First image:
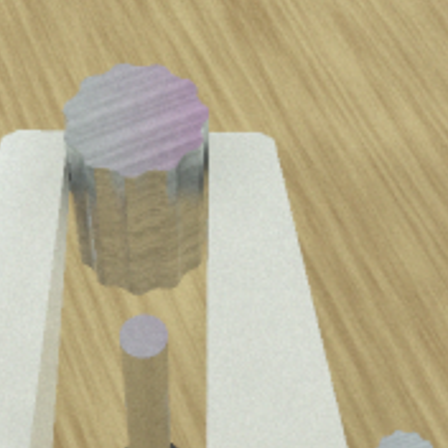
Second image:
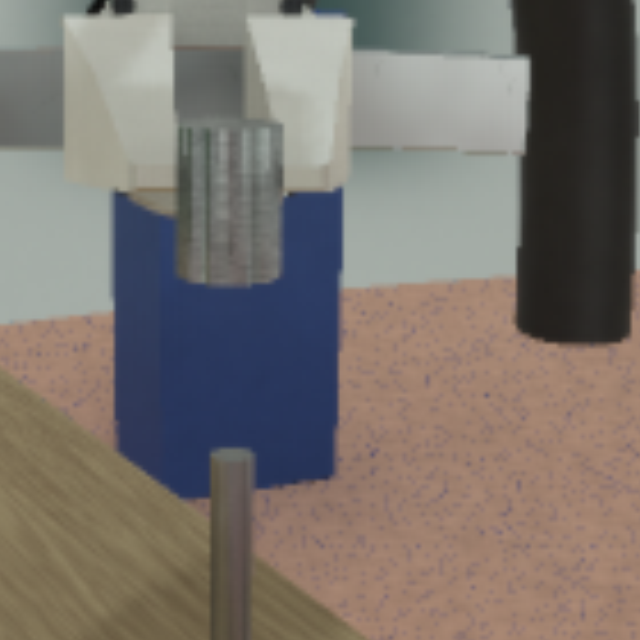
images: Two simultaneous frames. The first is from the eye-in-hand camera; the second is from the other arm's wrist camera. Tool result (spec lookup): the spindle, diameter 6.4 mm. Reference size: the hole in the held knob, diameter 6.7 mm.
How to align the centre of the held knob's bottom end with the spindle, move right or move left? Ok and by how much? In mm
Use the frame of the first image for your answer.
left, 0.5 mm
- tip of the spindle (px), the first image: (143, 336)
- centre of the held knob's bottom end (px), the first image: (142, 238)
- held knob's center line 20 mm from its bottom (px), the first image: (136, 130)
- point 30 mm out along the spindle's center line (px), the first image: (136, 209)
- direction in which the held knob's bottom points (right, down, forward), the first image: [-0.01, 0.63, 0.77]
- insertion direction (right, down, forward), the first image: [-0.02, 0.62, 0.79]
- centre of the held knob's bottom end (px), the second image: (228, 274)
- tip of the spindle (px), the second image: (232, 454)
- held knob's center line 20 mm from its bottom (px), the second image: (230, 138)
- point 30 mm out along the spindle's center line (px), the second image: (233, 255)
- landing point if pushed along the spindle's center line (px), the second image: (227, 450)
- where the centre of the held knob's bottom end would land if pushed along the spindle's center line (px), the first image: (148, 349)
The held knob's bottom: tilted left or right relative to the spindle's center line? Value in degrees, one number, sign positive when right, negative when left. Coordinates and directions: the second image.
-0.4
